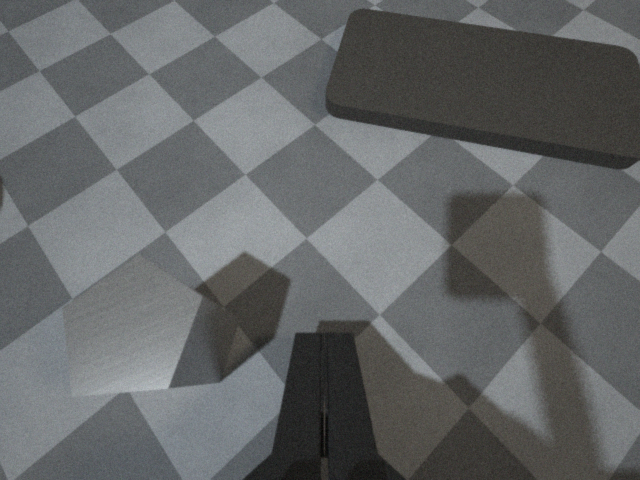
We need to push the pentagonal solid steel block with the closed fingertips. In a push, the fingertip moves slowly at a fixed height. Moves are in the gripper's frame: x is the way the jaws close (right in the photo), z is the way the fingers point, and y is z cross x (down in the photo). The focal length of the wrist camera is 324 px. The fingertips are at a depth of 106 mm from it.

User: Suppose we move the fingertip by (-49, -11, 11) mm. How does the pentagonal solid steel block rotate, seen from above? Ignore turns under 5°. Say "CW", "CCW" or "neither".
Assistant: CCW

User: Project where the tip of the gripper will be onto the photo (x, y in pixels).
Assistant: (182, 305)

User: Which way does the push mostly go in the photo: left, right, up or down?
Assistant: left

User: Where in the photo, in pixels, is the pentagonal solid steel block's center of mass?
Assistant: (165, 334)

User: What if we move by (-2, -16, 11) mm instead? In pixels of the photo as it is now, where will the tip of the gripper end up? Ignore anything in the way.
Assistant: (317, 295)

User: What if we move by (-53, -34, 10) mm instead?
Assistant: (154, 246)

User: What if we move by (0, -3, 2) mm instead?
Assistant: (325, 342)

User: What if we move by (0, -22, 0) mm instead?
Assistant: (324, 296)
